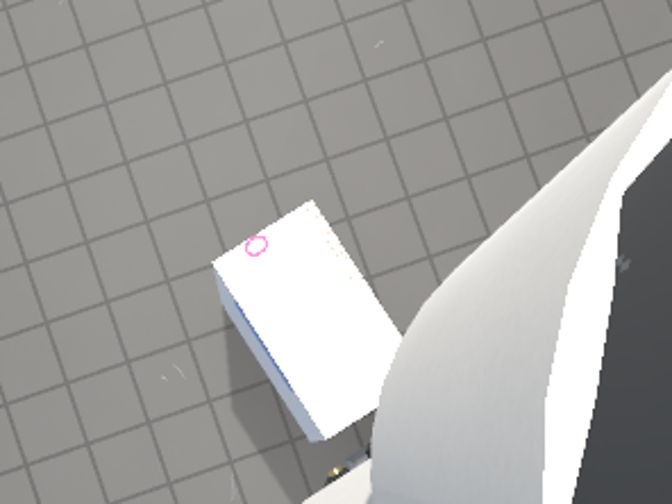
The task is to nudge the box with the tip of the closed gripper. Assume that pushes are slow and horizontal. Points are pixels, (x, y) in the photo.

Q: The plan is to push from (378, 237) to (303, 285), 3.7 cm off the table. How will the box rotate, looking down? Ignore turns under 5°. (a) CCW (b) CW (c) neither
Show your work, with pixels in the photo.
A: In the photo, it goes mostly left.
The center of mass is at (311, 335). Projected to the push's height, it's at (313, 330).
The push's line passes above the center of mass.
Pushing left, above the center of mass, turns it counterclockwise.
Answer: a
